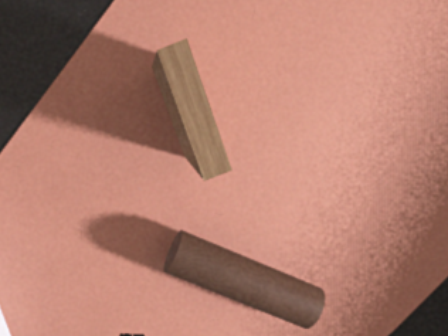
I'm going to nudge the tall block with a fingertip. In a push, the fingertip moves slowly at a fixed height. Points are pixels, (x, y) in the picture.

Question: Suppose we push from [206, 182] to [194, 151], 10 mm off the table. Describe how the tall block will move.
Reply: It slides along with almost no turn.
